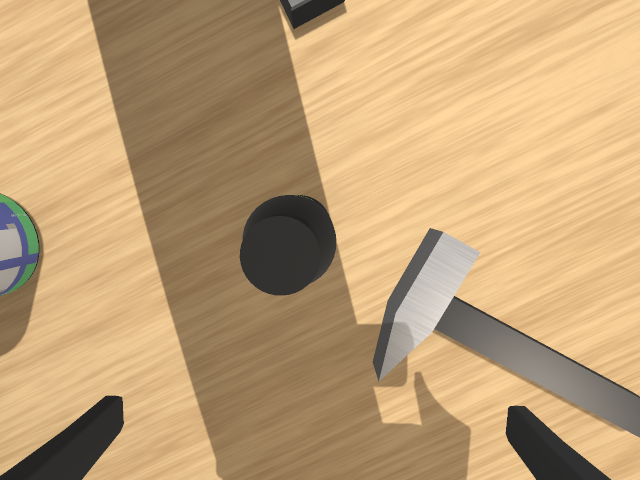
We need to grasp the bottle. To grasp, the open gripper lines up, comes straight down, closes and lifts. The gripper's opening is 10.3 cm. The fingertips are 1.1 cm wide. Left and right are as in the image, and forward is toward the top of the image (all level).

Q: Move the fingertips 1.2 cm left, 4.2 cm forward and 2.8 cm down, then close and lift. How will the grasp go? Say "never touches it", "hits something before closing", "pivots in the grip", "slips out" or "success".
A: never touches it

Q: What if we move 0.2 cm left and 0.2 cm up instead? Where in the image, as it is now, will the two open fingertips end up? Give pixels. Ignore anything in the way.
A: (111, 416) and (504, 425)

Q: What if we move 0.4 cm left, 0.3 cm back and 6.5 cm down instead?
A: (196, 329) and (421, 335)
